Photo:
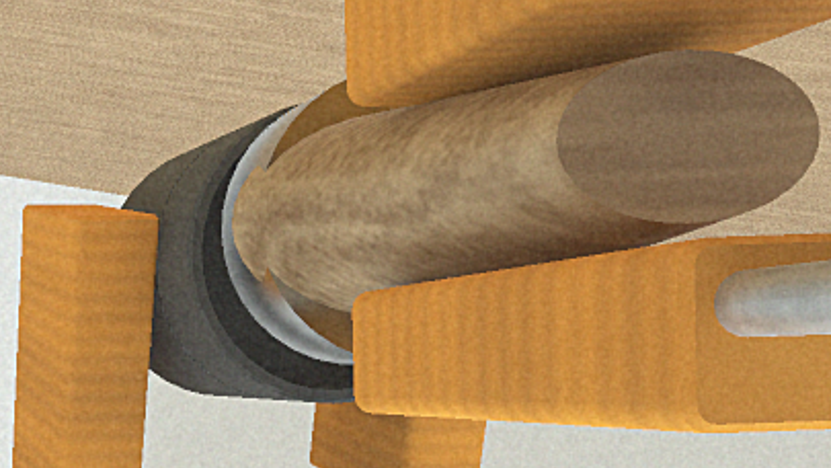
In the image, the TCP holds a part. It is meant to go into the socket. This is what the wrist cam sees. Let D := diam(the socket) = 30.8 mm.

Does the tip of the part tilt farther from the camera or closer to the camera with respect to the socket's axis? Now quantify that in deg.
farther, 5°
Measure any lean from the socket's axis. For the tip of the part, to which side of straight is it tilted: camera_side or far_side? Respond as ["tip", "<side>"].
["tip", "far_side"]
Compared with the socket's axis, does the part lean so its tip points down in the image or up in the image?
down
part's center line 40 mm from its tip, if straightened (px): (668,164)
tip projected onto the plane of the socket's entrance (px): (323,236)
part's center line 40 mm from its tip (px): (621,155)
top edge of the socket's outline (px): (312,114)
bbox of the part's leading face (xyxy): [224, 102, 478, 357]
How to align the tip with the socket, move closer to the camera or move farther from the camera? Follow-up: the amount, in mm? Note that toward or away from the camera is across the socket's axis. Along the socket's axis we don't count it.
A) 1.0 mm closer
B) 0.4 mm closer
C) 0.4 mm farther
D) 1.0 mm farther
D
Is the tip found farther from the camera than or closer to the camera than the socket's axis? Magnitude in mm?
closer, 1.0 mm
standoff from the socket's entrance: 5.5 mm
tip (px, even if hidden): (351,230)
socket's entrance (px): (335,252)
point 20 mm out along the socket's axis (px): (452,231)
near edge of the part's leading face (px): (225,254)
